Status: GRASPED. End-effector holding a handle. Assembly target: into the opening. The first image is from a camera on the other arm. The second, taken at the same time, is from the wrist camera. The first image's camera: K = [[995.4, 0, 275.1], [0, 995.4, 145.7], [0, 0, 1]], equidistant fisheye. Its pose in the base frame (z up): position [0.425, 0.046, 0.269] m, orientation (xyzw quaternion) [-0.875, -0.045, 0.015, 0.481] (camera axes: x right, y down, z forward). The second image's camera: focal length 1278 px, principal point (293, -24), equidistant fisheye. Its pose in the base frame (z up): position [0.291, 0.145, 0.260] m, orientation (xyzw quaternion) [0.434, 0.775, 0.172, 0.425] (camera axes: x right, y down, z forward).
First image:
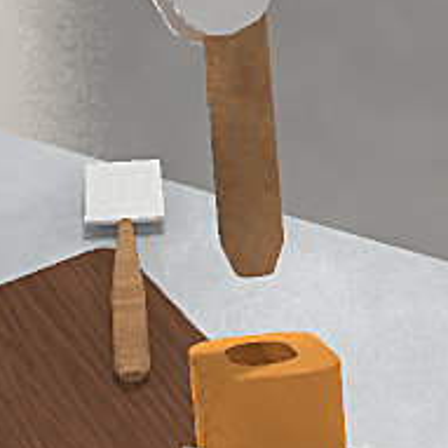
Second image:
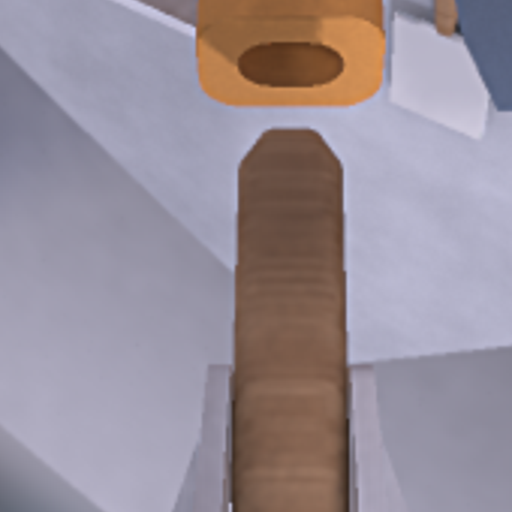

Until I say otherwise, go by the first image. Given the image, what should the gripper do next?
It's lined up and straight, so guide it straight in.
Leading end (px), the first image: (253, 272)
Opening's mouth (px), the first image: (260, 352)
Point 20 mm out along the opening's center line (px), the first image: (247, 195)
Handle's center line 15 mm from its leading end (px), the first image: (244, 152)
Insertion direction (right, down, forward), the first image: [0.08, 1.00, 0.04]
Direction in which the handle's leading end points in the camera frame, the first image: [0.08, 1.00, 0.04]
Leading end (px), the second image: (290, 138)
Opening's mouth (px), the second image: (290, 65)
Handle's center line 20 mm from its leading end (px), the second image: (290, 299)
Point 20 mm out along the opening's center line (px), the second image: (290, 213)
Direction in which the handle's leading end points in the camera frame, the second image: [0.00, -0.75, 0.66]
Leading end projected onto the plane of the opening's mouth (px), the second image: (290, 65)
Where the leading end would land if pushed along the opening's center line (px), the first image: (260, 352)
